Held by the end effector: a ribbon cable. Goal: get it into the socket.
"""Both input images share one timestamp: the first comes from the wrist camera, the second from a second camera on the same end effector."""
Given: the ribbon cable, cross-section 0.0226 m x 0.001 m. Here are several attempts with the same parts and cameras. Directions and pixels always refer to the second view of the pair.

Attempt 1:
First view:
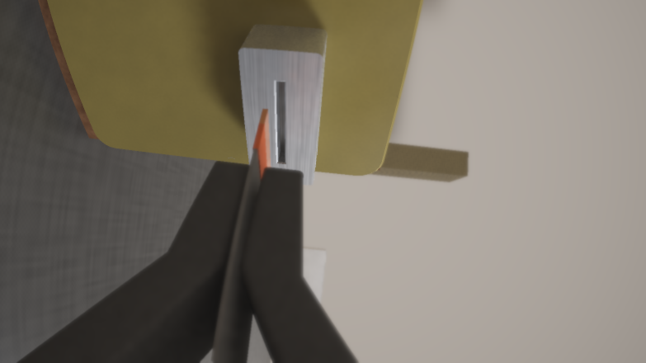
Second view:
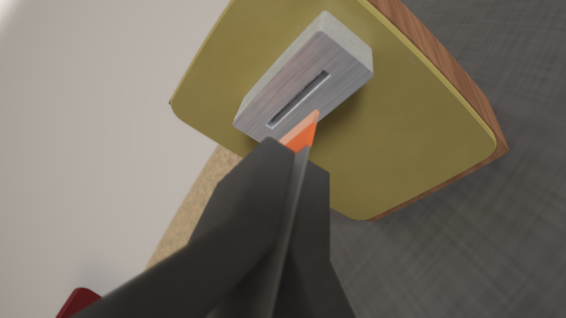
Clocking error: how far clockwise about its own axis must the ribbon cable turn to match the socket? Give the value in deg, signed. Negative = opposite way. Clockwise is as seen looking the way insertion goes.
0
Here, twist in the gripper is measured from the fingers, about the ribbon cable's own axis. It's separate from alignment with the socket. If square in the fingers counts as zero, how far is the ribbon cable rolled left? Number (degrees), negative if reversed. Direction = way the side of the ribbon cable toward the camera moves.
0
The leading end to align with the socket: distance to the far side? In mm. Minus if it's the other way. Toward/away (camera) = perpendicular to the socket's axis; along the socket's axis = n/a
-1.9
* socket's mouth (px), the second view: [295, 102]
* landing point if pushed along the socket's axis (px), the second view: [293, 107]

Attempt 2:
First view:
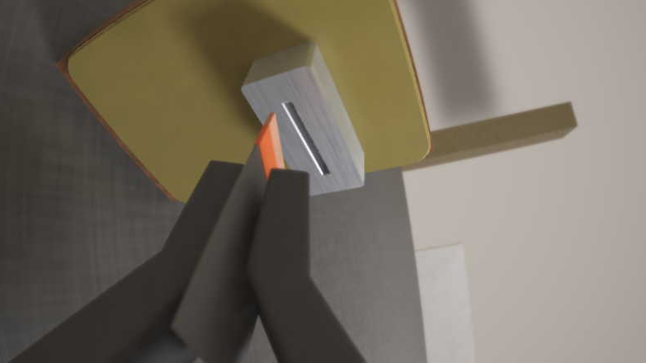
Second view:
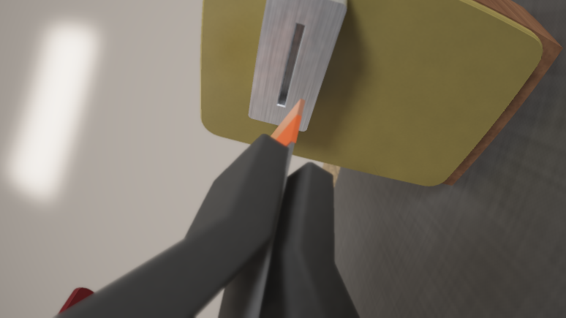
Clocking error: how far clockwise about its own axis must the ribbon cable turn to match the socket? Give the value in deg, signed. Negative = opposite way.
-16
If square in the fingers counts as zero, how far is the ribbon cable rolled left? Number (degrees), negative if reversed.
9
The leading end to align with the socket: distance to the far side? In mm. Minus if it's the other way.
-6.8
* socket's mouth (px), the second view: [289, 68]
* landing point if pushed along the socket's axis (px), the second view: [289, 92]

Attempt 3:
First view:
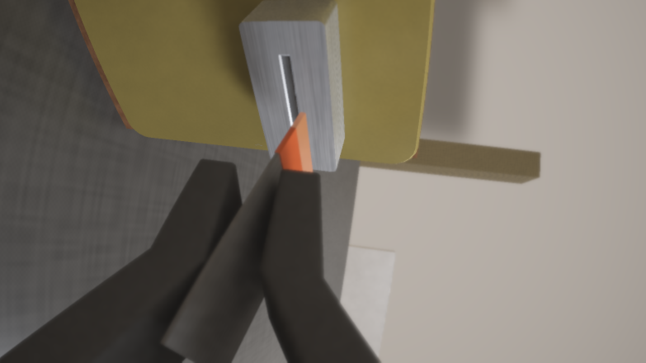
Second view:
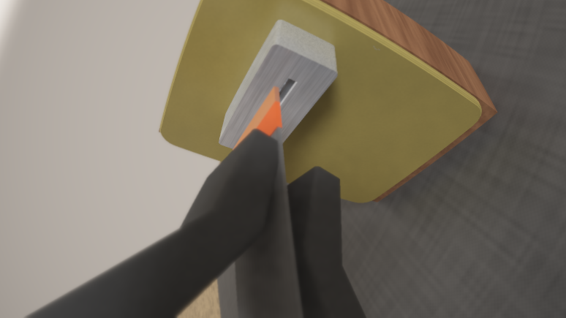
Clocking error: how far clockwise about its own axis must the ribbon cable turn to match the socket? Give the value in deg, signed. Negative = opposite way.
-1
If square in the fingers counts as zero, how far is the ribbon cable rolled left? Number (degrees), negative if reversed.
8
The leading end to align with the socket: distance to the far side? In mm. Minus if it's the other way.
6.2
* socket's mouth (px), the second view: [270, 112]
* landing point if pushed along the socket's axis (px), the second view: [257, 92]
